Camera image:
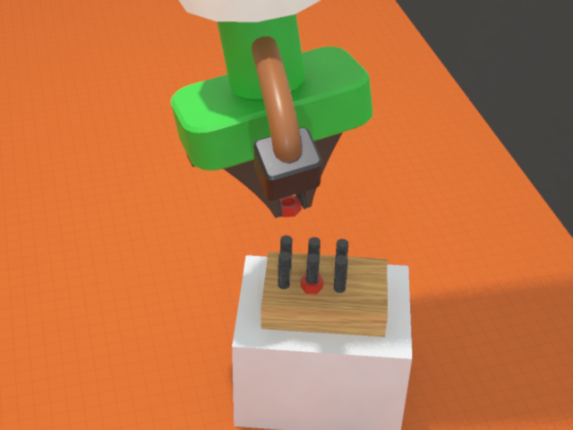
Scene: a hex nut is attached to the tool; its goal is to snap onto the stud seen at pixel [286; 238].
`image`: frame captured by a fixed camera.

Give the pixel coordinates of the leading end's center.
[289, 211]

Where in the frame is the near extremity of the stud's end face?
[286, 242]

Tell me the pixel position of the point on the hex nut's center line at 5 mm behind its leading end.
[288, 204]

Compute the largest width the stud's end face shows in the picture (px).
12 px

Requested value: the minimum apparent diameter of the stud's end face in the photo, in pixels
8 px

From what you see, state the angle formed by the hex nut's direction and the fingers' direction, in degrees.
0 degrees

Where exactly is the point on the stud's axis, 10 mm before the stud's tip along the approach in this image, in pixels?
[286, 226]

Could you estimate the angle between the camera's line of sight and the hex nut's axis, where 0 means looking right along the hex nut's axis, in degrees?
55 degrees

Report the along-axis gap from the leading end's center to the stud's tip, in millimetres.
27.4 mm

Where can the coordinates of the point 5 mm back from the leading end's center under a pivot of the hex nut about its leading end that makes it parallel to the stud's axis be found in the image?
[290, 204]

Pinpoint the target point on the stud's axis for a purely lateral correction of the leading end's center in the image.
[287, 205]

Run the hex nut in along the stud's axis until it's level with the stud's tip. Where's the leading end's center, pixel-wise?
[288, 244]

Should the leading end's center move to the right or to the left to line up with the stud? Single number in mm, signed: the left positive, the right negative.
1.7

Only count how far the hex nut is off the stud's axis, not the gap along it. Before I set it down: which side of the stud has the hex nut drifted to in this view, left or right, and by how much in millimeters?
Right, 1.7 millimeters

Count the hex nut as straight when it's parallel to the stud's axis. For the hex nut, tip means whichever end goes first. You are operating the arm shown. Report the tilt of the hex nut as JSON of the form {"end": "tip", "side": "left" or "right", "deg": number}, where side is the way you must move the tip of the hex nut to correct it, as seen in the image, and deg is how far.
{"end": "tip", "side": "left", "deg": 10}

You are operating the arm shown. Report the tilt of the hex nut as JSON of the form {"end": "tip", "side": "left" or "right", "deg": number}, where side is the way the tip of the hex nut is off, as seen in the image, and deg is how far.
{"end": "tip", "side": "right", "deg": 10}

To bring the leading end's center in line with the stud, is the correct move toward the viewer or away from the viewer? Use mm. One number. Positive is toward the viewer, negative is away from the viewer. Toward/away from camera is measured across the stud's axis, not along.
-5.4
